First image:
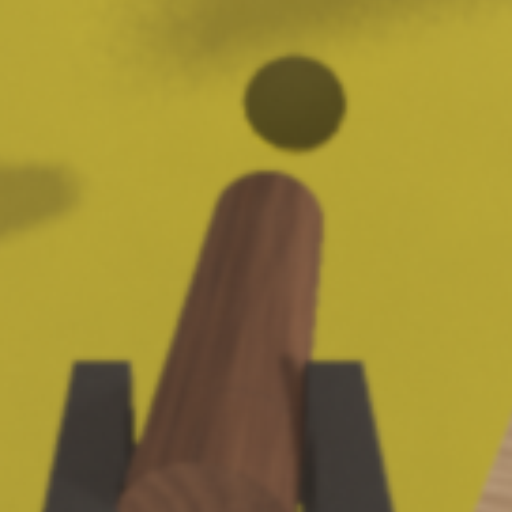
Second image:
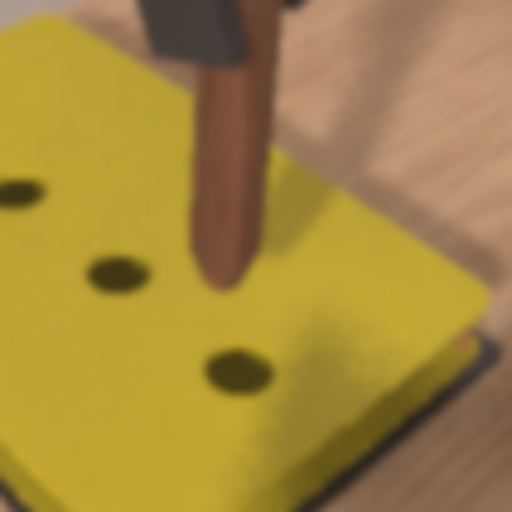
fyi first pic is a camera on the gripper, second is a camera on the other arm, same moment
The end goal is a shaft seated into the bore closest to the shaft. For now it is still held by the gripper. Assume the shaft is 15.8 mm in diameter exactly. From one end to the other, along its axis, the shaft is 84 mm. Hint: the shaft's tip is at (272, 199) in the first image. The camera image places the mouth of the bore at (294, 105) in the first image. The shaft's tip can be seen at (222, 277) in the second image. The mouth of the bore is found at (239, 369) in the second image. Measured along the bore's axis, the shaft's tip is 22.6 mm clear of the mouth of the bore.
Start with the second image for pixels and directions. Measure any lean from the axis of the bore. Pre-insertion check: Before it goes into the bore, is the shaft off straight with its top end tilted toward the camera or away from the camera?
Its top end is tilted 3° away from the camera.
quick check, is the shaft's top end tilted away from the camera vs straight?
yes
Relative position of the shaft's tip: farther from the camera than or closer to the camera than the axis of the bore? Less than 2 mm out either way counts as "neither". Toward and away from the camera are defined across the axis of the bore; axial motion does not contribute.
Farther
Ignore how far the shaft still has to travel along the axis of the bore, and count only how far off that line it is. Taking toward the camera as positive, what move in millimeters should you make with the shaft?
7 mm
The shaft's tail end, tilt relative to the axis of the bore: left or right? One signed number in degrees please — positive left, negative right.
-2
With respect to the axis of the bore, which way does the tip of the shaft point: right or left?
Left
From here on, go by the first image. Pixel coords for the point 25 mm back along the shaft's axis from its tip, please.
(258, 268)
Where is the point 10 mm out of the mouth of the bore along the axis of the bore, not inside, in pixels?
(295, 124)
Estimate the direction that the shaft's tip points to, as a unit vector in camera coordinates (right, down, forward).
[0.11, -0.22, 0.97]
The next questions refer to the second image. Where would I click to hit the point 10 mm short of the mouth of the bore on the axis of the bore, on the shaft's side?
(241, 339)
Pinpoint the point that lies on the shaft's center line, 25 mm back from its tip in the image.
(228, 187)
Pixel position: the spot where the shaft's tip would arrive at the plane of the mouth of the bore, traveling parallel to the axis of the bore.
(220, 346)
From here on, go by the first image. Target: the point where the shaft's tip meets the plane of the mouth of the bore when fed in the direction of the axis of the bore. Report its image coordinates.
(273, 149)
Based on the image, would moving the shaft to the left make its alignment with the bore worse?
Yes
